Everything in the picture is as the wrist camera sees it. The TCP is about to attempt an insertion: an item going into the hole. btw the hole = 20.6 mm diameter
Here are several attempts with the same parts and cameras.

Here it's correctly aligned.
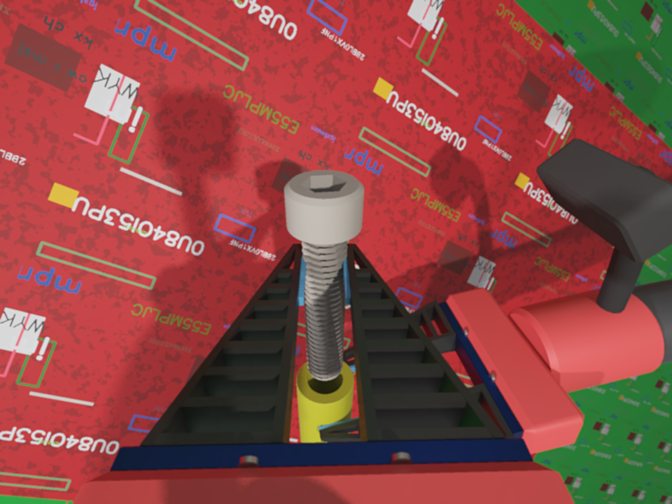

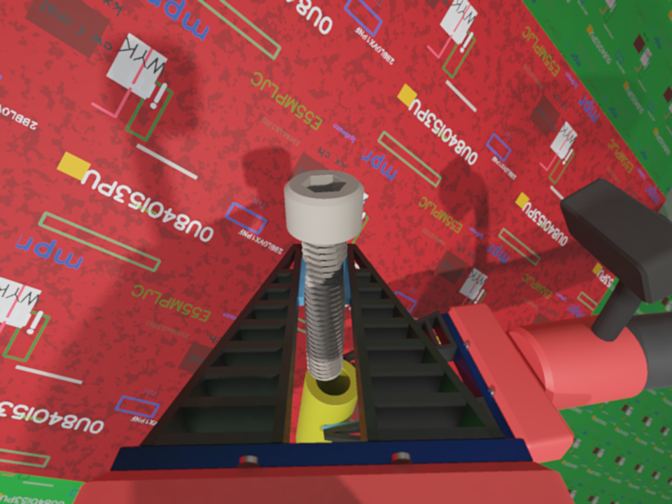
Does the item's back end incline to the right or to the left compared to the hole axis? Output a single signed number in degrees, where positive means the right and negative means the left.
-8
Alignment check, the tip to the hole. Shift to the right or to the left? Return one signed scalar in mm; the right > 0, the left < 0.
6
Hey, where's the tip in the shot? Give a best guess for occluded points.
(325, 366)
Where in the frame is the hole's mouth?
(333, 379)
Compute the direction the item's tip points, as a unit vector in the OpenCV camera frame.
[-0.01, 0.82, 0.57]

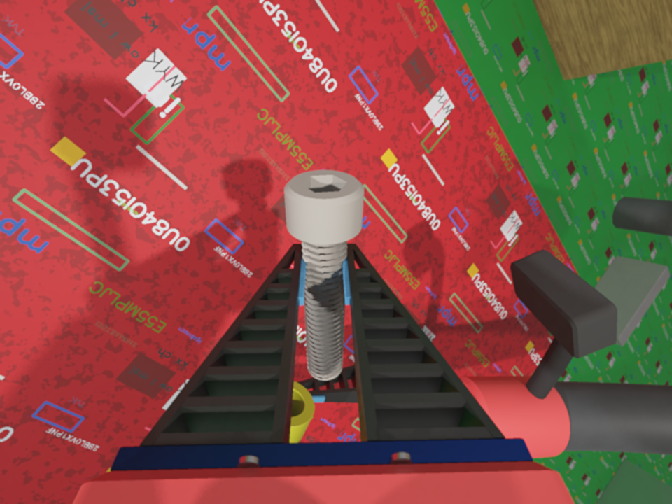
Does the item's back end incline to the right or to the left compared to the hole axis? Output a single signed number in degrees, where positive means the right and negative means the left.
-17
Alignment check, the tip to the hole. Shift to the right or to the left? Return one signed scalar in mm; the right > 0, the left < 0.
-11
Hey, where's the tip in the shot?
(325, 366)
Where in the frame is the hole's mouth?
(288, 401)
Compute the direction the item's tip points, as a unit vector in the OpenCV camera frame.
[-0.01, 0.82, 0.57]

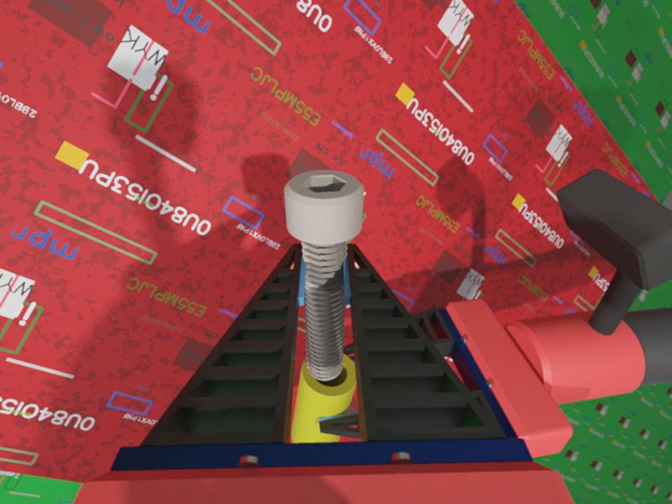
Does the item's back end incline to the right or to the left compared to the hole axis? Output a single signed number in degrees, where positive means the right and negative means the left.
-8
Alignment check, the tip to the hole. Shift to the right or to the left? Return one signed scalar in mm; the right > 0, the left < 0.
3
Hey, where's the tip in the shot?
(325, 366)
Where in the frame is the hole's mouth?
(329, 371)
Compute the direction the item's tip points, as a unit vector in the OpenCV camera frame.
[-0.01, 0.82, 0.57]

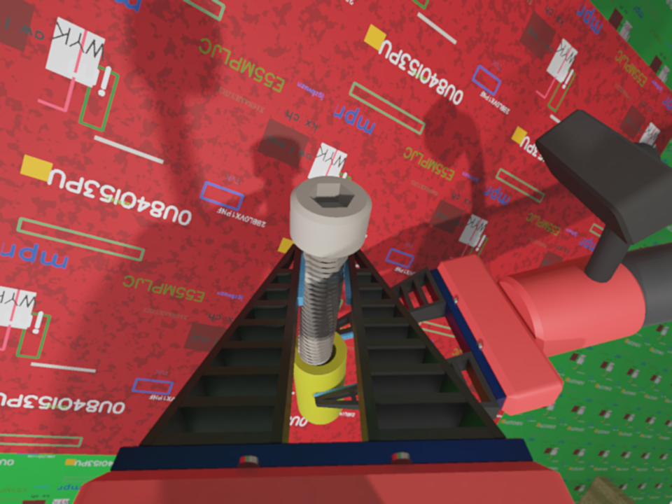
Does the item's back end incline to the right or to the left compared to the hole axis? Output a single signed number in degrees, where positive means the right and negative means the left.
5
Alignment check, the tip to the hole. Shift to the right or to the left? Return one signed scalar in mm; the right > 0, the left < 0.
2
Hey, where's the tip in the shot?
(315, 350)
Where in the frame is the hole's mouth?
(319, 350)
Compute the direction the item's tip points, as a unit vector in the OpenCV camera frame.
[-0.10, 0.72, 0.69]

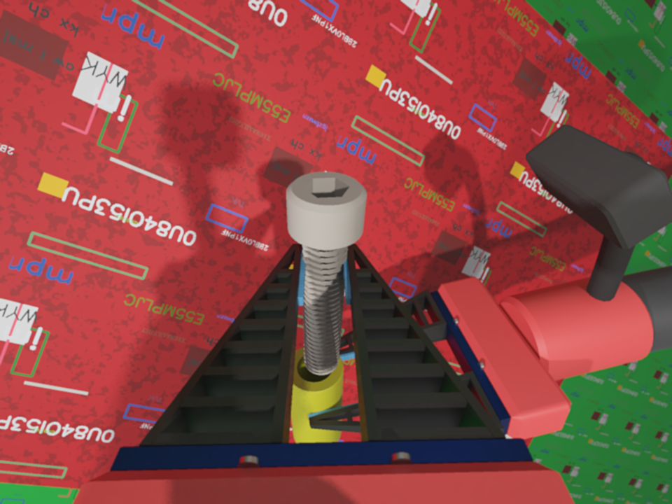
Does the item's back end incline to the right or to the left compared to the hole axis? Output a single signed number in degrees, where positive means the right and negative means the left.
2
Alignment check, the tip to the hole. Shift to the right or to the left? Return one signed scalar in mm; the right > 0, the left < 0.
-4
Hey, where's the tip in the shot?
(321, 360)
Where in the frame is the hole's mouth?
(314, 366)
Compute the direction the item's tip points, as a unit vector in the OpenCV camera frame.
[-0.04, 0.79, 0.61]

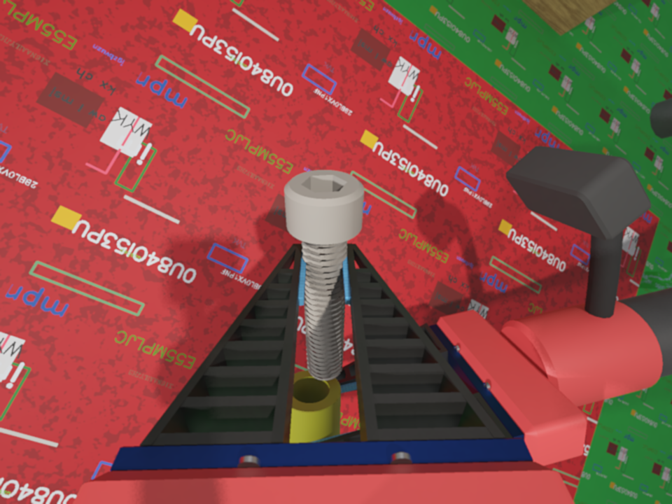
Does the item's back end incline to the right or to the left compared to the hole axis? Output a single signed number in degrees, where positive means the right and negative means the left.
-1
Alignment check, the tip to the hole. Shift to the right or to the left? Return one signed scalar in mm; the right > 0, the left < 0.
-8
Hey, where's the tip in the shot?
(325, 366)
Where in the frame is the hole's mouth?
(310, 389)
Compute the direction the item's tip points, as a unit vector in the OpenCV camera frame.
[-0.01, 0.82, 0.57]

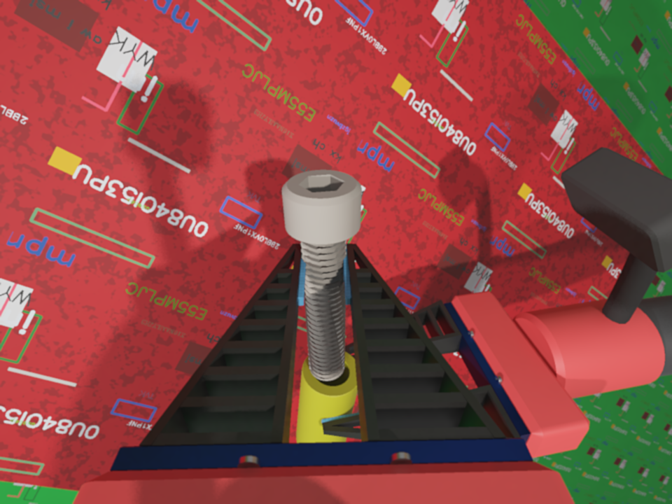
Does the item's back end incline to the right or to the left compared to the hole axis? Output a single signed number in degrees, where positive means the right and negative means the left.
-6
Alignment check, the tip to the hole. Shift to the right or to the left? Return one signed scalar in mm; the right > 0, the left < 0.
3
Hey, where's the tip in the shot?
(327, 366)
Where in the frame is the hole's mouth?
(331, 370)
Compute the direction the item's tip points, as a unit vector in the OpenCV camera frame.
[0.01, 0.82, 0.57]
